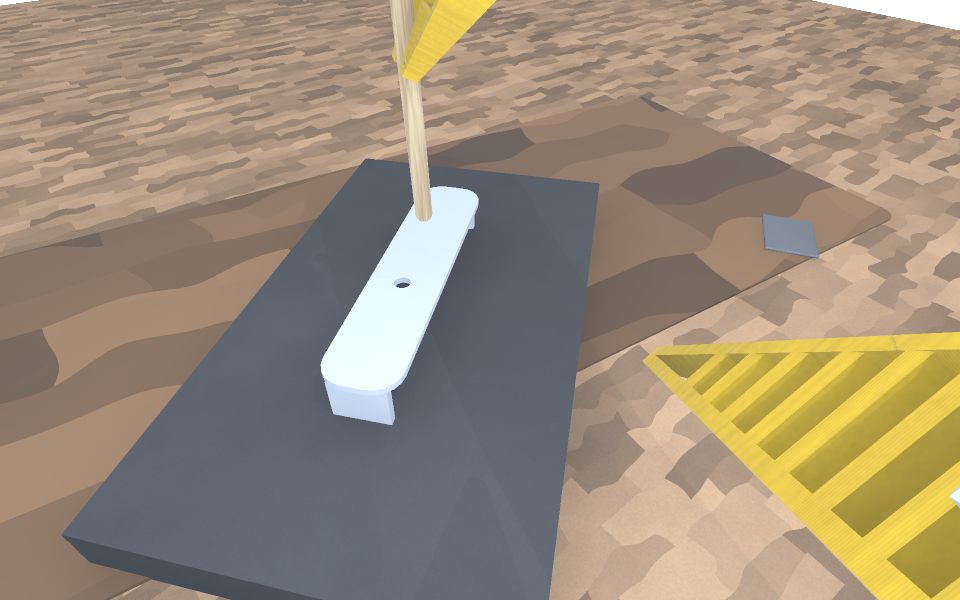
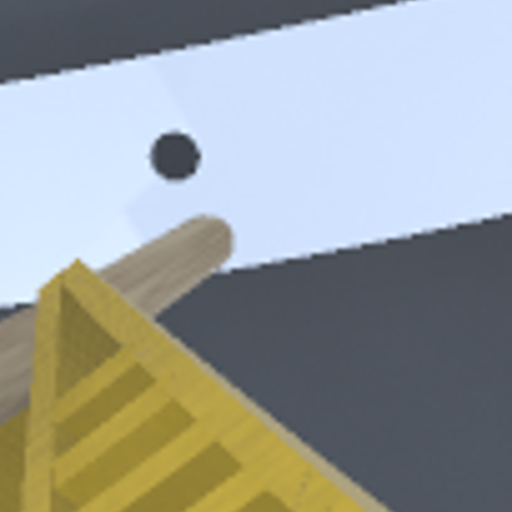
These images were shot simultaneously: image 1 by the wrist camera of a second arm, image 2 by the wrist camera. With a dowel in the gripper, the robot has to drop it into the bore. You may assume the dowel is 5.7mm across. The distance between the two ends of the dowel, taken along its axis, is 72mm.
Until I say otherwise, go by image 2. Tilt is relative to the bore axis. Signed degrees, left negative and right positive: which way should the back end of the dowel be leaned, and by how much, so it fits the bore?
+5.4°

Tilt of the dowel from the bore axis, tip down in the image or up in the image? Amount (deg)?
Up, 1.5°

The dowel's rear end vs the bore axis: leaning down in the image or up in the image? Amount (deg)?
Down, 1.5°

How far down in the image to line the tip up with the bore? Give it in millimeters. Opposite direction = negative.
-7

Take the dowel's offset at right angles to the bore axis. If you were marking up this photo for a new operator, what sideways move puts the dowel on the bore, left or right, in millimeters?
Left, 8 mm

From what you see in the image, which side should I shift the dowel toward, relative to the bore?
The left
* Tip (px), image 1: (424, 219)
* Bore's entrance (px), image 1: (402, 282)
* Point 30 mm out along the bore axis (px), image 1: (394, 210)
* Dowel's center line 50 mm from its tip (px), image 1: (409, 73)
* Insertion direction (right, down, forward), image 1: [0.00, 0.75, 0.66]
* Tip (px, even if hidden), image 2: (211, 238)
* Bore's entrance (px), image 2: (174, 157)
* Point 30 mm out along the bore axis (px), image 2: (127, 178)
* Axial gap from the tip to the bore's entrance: 24 mm
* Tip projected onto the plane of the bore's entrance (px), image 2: (238, 213)
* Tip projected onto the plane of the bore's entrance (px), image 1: (428, 275)

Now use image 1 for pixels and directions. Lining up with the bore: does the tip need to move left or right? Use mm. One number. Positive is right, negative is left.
-10

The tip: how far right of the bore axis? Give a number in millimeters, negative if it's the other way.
+10

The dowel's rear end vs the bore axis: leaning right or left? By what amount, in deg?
Left, 1.6°

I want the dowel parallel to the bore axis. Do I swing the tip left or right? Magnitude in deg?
Left, 1.6°
